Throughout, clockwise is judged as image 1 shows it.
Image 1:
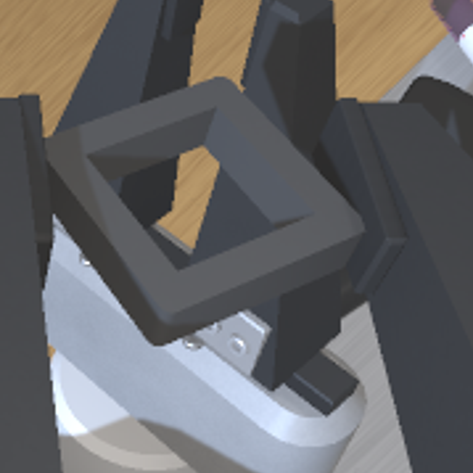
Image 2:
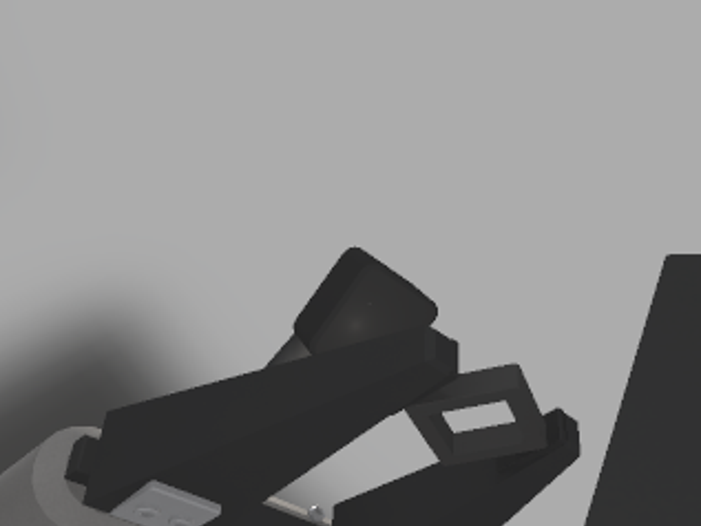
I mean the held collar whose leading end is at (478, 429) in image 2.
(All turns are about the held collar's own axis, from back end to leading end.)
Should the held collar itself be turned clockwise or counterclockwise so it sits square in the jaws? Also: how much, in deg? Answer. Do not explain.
clockwise, 26°

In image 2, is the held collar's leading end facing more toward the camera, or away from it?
toward
